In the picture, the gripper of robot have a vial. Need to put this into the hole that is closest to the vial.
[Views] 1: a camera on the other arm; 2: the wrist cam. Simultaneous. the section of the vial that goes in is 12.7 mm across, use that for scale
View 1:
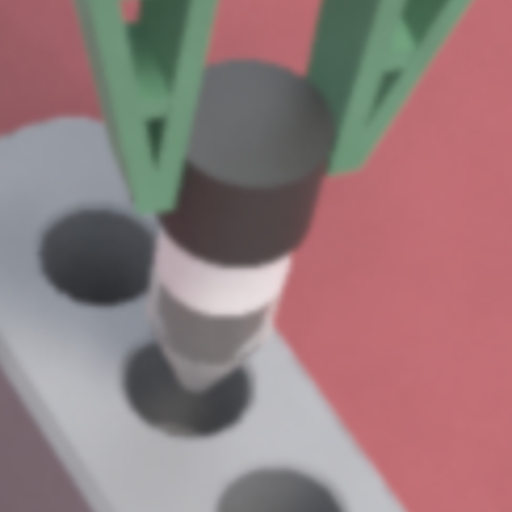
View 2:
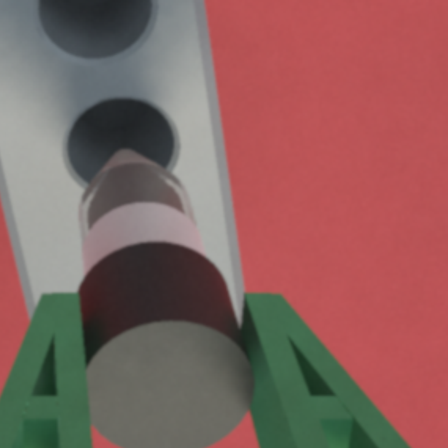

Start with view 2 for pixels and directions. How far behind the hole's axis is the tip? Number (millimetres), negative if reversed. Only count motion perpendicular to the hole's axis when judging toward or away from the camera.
1
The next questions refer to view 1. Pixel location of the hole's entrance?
(187, 381)
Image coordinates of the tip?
(195, 379)
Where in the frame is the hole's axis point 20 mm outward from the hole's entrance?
(212, 264)
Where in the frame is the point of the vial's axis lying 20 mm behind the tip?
(221, 260)
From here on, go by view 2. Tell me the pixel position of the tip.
(125, 160)
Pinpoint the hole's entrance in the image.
(121, 148)
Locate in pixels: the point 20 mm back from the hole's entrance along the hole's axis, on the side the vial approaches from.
(137, 241)
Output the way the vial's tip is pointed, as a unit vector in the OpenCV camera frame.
[0.00, -0.40, 0.91]
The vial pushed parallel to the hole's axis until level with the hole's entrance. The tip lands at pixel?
(124, 154)
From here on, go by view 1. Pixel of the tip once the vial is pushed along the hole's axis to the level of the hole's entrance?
(193, 387)
